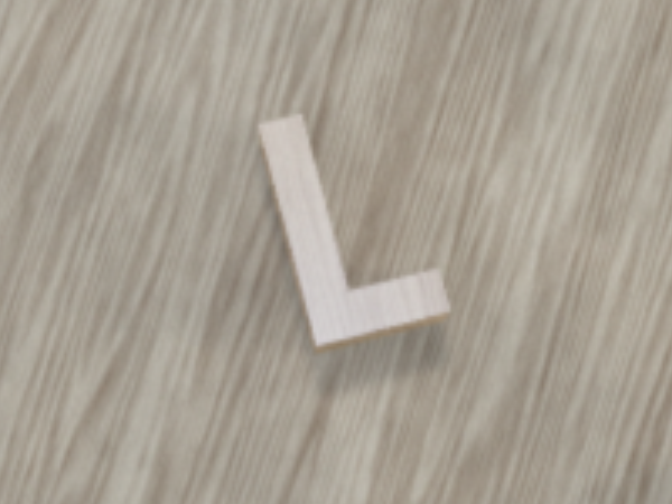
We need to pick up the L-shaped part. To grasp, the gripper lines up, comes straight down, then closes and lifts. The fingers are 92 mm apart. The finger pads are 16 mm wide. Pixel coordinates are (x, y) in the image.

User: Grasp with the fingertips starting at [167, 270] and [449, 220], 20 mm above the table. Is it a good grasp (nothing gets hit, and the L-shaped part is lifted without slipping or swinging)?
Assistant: Yes
